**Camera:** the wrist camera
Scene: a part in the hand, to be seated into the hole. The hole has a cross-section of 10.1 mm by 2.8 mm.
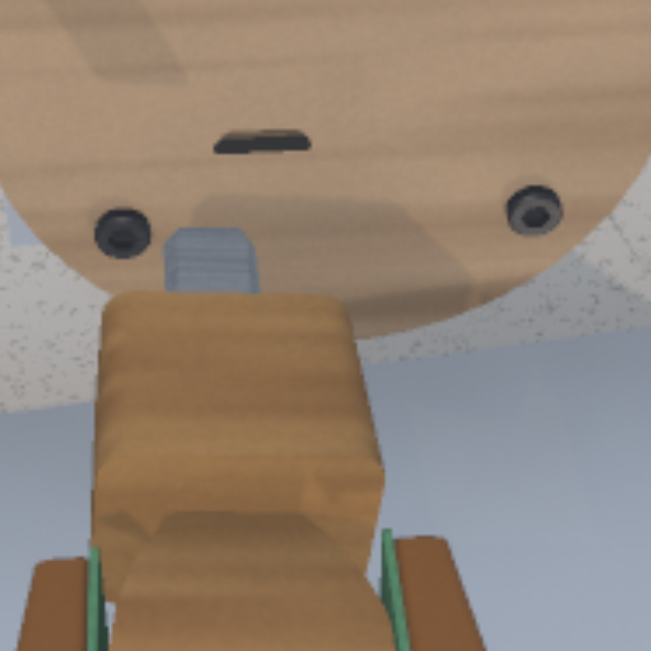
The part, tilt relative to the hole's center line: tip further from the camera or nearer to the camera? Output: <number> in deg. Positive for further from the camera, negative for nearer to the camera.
0
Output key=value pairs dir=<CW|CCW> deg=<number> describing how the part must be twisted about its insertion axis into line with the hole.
dir=CCW deg=7
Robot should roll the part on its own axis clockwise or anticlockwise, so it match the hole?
anticlockwise
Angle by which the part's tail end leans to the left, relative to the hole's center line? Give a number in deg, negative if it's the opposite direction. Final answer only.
-1
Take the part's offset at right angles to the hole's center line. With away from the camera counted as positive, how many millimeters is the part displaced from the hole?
2.4 mm
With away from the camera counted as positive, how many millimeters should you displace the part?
-2.4 mm
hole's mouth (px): (262, 141)
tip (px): (209, 233)
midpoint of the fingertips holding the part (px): (242, 586)
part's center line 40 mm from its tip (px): (237, 566)
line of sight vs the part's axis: 41°
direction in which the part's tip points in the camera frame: [-0.08, -0.57, 0.82]
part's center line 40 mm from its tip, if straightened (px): (228, 567)
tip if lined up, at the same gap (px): (269, 209)
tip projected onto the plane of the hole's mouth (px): (205, 164)
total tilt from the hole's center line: 1°
